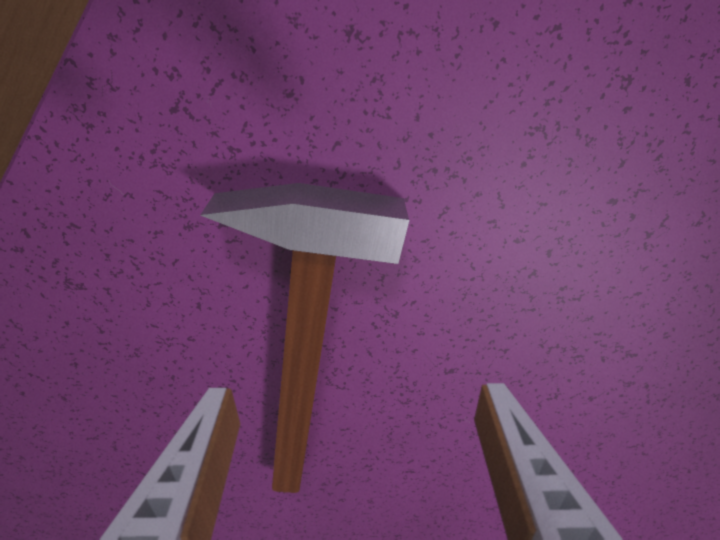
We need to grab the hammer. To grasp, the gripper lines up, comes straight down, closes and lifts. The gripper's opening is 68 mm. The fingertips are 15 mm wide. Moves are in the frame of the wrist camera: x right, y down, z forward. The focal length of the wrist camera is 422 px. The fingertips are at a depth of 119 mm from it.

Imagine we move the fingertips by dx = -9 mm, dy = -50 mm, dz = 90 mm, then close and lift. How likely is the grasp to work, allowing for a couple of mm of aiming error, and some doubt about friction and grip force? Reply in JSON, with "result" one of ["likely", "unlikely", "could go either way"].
{"result": "likely"}

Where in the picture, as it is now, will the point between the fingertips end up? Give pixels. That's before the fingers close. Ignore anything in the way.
(340, 245)

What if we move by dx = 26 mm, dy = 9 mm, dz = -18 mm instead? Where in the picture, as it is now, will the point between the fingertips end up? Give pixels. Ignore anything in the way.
(467, 463)

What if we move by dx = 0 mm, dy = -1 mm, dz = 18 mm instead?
(357, 384)

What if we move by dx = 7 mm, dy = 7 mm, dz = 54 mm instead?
(374, 380)

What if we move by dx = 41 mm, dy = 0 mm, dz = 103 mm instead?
(435, 342)
